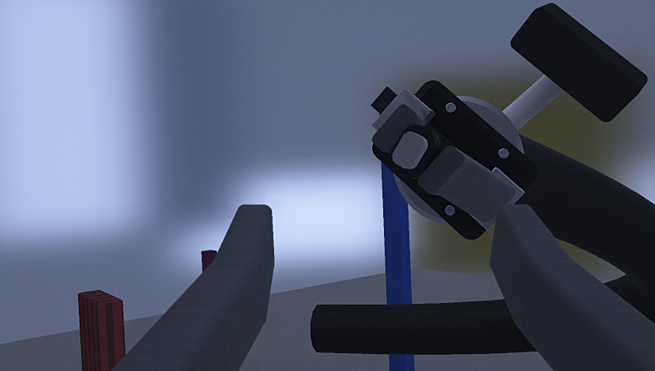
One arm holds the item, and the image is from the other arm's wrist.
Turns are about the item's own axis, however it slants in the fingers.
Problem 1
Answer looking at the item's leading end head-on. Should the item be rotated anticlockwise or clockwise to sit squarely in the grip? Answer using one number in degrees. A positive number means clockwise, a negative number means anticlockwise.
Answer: +11

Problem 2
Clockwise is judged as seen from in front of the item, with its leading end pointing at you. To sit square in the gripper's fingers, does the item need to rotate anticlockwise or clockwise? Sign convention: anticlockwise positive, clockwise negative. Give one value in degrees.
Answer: -11

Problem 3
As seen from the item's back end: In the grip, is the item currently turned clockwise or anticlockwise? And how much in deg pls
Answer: 11° clockwise
